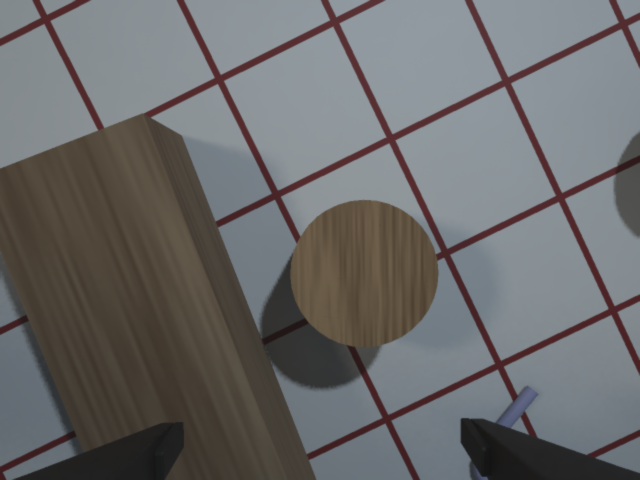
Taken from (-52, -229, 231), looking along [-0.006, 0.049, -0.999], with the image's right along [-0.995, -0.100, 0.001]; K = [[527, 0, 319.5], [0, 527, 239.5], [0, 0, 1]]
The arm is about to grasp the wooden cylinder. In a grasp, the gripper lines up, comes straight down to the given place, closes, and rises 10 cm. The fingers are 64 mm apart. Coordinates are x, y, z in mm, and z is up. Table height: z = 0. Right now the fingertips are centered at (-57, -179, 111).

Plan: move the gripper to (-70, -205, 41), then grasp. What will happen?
It's held firmly, and lifts cleanly.
